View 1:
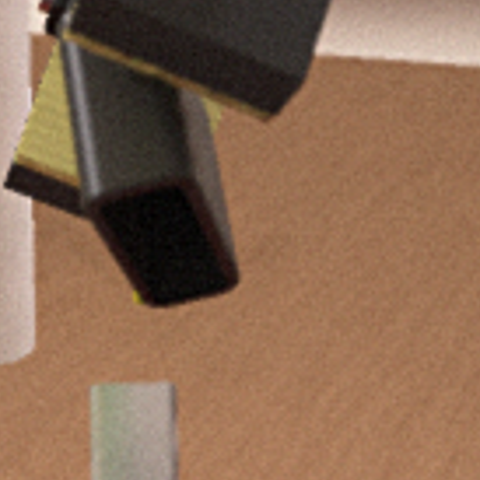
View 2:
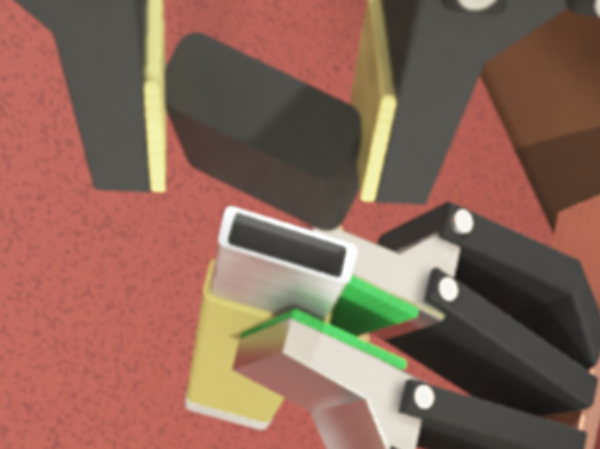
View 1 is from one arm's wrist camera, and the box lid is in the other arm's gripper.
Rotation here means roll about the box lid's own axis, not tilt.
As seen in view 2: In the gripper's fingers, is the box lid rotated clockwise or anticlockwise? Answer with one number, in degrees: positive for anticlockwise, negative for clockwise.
-27
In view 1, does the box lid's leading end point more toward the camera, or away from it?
toward
